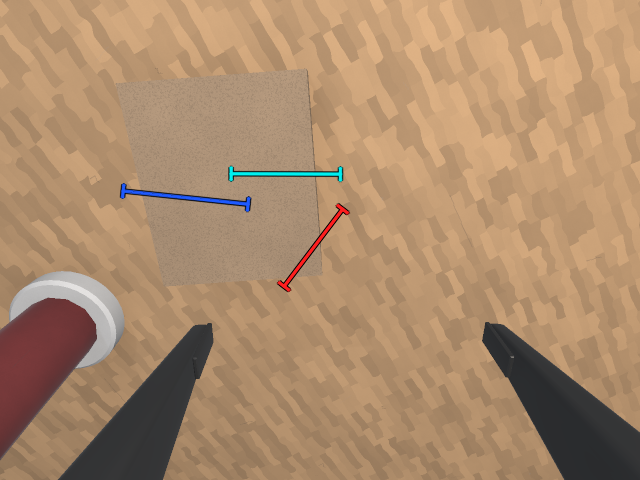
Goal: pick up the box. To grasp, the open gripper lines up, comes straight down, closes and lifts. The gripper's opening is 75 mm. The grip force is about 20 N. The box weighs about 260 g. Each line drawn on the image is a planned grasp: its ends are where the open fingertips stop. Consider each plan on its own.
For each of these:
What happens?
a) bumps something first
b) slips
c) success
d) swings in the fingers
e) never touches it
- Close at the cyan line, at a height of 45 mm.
a
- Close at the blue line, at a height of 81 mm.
e
